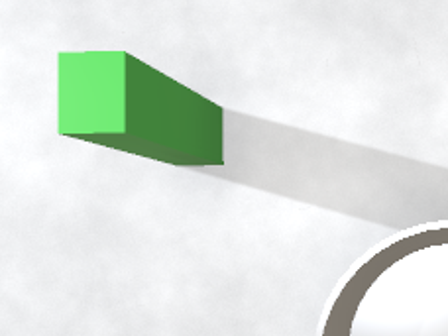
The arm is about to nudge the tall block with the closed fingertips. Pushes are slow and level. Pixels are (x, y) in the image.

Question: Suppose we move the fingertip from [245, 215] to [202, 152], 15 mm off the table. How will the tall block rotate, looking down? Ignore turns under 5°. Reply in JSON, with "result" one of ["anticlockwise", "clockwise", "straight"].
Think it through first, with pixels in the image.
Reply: In the image, it goes mostly up.
The center of mass is at [155, 118]. Projected to the push's height, it's at [187, 131].
The push's line passes through the center of mass.
Pushing up, through the center of mass, slides it with almost no turn.
Answer: {"result": "straight"}
